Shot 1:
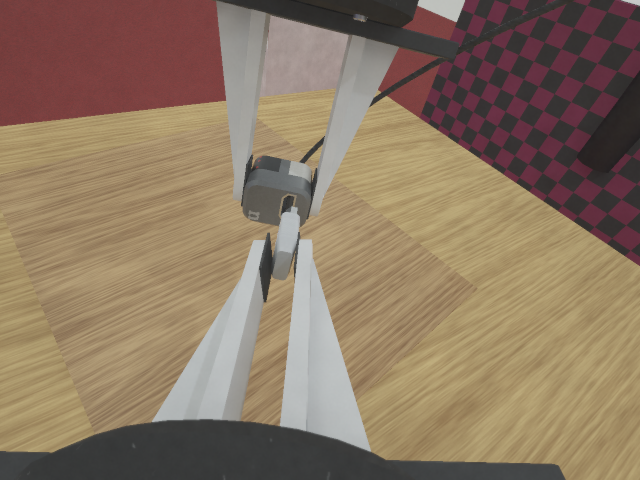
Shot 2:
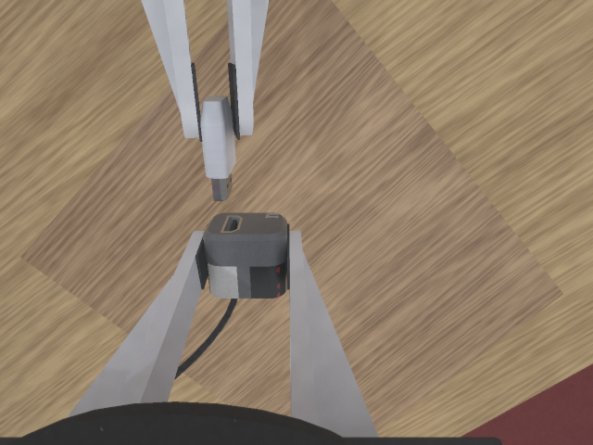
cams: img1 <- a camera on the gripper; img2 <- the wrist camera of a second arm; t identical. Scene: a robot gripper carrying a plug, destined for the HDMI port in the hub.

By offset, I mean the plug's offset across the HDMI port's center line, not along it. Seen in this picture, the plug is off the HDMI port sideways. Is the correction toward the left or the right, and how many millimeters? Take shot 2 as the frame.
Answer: Toward the right, 2.3 mm
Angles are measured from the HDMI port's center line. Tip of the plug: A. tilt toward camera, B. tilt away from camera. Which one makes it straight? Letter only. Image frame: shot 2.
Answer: A
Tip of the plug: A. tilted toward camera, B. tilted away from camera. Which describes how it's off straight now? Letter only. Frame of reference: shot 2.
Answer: B
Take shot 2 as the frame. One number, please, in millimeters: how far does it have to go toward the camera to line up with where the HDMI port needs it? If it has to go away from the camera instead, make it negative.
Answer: -2.7 mm
